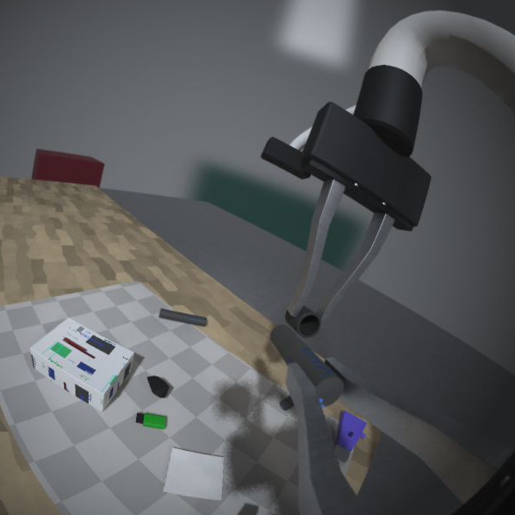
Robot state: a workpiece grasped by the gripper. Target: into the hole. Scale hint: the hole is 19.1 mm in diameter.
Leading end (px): [280, 335]
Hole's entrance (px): [309, 325]
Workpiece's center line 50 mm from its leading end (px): [301, 360]
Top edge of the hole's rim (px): [310, 315]
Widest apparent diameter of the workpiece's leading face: 23 px
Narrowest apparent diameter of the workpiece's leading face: 19 px
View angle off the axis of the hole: 31.1°
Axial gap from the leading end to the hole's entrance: 1.0 mm
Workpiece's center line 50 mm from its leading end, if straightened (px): [302, 361]
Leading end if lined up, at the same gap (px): [309, 325]
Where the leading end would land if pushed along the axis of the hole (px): [280, 334]
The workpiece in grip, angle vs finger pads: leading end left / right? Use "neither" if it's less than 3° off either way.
neither
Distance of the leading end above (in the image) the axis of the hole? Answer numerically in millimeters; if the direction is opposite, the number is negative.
-5.8
